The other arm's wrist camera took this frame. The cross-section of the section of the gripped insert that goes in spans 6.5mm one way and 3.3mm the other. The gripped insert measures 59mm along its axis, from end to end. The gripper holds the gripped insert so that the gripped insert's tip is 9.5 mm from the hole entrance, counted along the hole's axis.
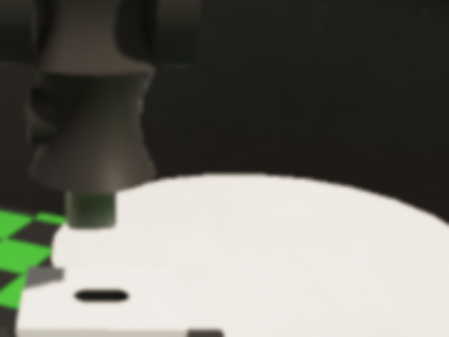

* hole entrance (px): x=101, y=295
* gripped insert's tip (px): x=91, y=225
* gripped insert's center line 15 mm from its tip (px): x=93, y=109
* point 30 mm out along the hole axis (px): x=101, y=65
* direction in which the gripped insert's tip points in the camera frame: [-0.02, 0.98, 0.19]
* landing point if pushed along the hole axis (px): x=91, y=296
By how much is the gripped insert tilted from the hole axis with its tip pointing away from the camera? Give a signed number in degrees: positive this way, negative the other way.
0.0
